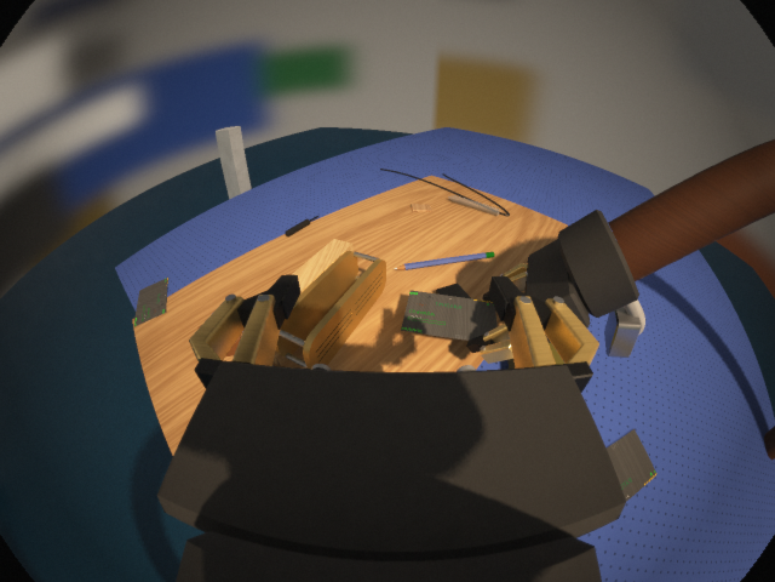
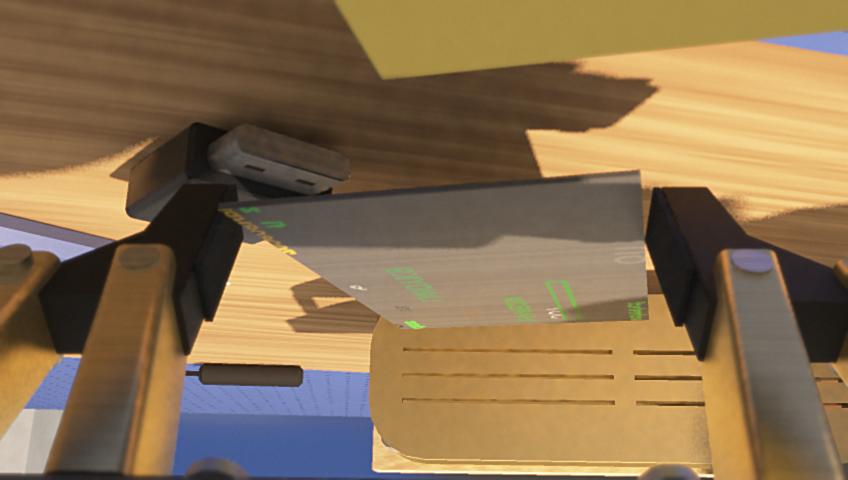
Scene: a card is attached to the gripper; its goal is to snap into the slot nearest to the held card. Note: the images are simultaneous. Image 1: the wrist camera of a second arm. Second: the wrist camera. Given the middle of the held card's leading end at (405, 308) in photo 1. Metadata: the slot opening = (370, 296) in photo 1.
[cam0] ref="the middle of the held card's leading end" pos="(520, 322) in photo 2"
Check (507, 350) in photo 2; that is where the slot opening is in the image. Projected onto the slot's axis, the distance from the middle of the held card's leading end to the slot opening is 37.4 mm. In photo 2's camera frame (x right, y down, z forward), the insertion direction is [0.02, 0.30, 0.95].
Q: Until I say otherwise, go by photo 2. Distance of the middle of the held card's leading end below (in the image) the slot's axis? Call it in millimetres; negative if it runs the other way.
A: +0.1
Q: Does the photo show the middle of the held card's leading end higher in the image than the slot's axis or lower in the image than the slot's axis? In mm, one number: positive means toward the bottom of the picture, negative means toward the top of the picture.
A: +0.1
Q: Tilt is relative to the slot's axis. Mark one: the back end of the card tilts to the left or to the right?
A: left
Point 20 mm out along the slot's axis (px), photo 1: (388, 303)
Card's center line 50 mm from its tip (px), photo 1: (459, 316)
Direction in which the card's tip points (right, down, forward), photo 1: [-0.98, -0.14, 0.15]
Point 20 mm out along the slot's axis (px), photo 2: (513, 337)
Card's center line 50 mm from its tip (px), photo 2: (474, 264)
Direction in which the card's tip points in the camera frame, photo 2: [0.26, 0.29, 0.92]
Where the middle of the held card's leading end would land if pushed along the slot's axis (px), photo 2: (507, 351)
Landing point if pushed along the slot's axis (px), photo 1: (370, 296)
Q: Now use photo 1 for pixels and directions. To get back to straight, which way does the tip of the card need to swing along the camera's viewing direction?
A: Away from the camera
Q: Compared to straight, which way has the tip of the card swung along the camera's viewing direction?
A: Toward the camera
